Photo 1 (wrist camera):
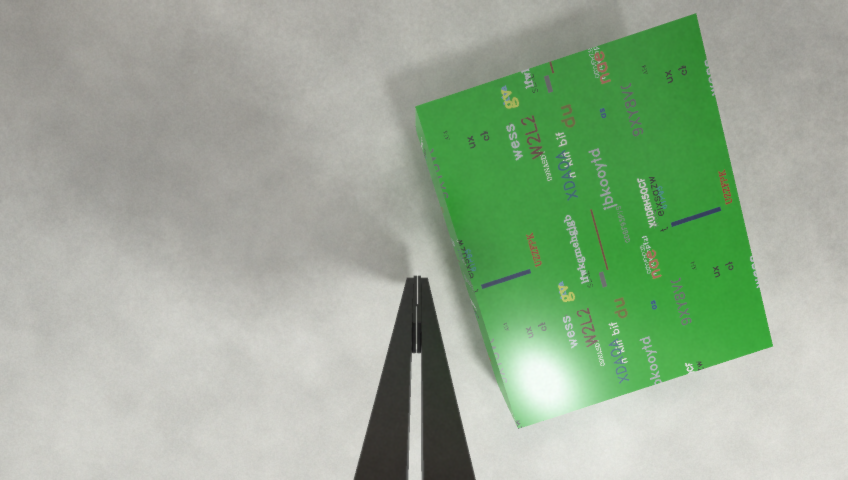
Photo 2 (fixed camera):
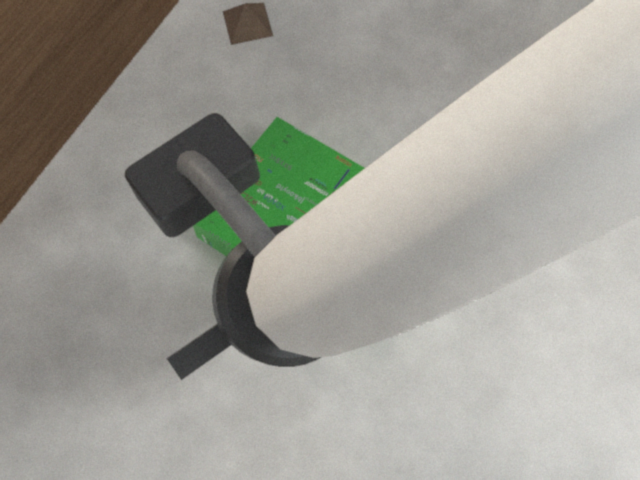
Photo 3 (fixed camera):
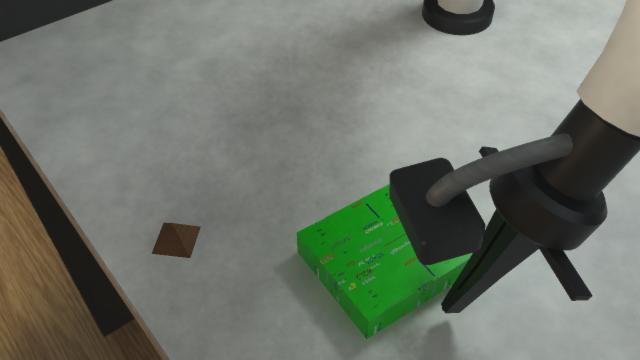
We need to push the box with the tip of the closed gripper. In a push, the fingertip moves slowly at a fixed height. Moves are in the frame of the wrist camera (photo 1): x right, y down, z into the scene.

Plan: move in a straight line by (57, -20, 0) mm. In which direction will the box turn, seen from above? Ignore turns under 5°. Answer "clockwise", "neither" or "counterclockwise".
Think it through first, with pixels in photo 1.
The push goes from (417, 289) to (553, 242).
In photo 1, it goes mostly right.
The center of mass is at (581, 230).
The push's line passes through the center of mass.
Pushing right, through the center of mass, slides it with almost no turn.
Answer: neither

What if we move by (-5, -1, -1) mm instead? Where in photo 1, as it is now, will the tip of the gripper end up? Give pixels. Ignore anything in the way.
(404, 288)

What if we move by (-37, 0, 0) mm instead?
(329, 289)

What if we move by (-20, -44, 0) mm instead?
(368, 183)

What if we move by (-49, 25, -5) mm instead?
(294, 355)
